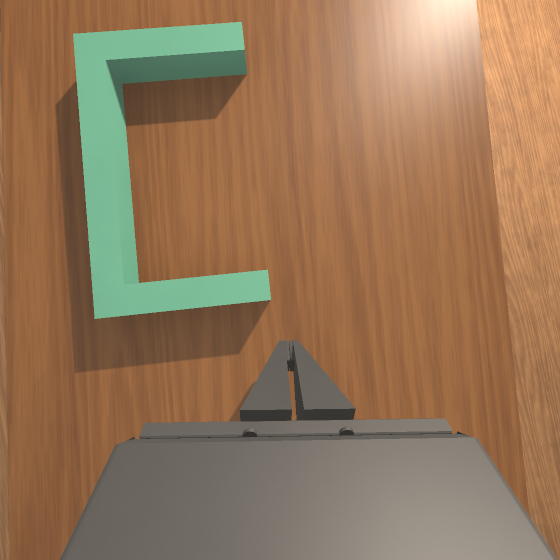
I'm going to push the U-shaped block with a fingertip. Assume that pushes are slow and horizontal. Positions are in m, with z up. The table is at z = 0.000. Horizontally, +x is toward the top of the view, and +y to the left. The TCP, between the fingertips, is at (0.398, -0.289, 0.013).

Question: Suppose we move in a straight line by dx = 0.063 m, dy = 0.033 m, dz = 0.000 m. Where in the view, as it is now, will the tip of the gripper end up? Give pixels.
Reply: (228, 232)

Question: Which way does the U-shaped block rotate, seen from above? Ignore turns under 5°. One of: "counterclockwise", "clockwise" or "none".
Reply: counterclockwise

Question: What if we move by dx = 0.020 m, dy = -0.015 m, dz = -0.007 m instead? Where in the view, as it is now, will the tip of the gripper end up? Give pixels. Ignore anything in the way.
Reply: (313, 309)
